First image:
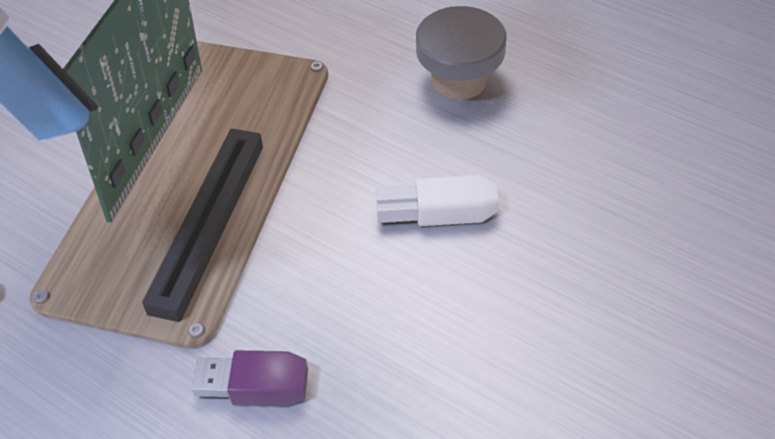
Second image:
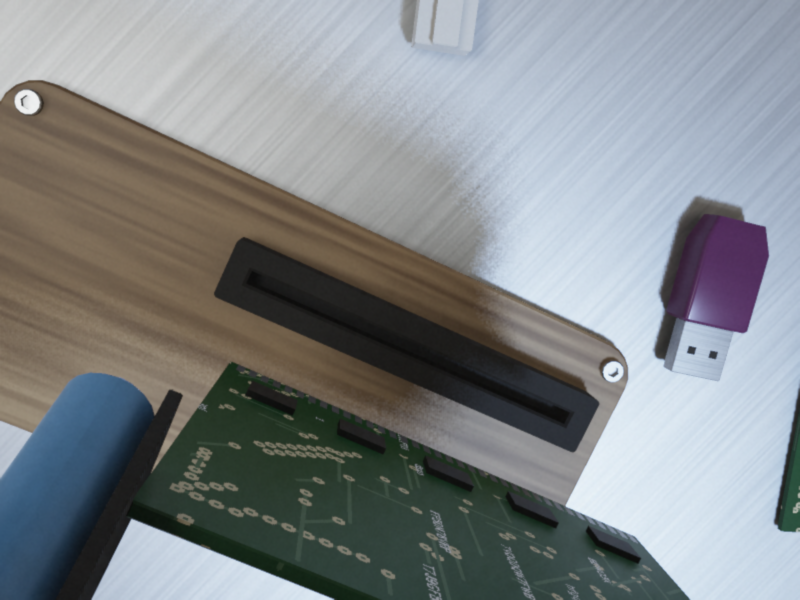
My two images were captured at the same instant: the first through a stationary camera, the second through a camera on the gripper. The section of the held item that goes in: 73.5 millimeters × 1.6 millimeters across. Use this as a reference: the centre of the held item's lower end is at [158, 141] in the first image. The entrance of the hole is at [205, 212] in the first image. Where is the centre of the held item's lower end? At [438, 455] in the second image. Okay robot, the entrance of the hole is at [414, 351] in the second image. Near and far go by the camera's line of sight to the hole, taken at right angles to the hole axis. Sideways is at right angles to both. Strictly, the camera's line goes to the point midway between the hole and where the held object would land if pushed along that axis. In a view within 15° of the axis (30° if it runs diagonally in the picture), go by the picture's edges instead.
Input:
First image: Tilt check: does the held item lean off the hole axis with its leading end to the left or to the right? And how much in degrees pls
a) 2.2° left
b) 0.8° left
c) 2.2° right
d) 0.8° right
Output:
a
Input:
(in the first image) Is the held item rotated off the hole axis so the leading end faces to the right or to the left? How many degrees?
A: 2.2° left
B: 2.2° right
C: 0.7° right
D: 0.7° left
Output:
A
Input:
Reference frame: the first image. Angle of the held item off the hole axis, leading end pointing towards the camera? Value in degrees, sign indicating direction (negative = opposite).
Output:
+1.2
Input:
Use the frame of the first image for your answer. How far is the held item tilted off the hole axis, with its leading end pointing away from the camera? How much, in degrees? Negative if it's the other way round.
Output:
-1.2
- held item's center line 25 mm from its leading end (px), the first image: [143, 83]
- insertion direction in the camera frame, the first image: [0.03, 0.63, 0.78]
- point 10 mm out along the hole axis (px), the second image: [420, 362]
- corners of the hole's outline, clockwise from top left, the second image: [253, 271], [569, 412], [563, 424], [247, 284]
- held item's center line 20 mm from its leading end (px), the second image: [455, 502]
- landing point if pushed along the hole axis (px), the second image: [411, 391]
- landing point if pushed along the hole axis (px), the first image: [180, 215]
